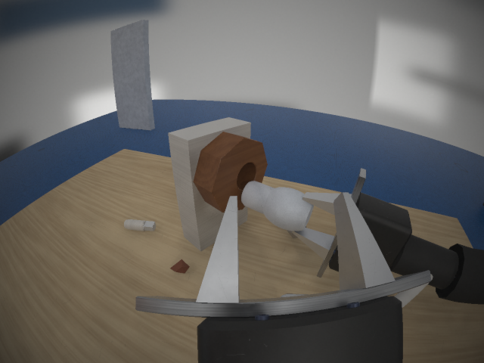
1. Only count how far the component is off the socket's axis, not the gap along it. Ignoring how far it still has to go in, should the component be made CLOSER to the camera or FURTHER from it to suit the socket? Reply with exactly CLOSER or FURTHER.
CLOSER
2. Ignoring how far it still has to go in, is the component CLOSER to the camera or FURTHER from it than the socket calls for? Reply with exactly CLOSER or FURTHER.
FURTHER
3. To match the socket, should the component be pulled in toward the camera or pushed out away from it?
Pulled in
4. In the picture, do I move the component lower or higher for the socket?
Move it higher in the picture.
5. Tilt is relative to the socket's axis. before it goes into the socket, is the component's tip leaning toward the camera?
yes
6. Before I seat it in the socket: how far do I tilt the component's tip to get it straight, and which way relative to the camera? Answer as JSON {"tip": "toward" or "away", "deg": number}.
{"tip": "away", "deg": 11}
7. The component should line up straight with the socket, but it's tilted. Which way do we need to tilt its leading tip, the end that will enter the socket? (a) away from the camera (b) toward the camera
a
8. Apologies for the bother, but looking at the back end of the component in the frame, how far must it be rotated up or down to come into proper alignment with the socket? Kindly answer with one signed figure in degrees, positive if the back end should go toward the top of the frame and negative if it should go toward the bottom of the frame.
-4°
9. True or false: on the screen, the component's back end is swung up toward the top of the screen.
True
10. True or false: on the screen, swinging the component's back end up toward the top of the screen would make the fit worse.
True
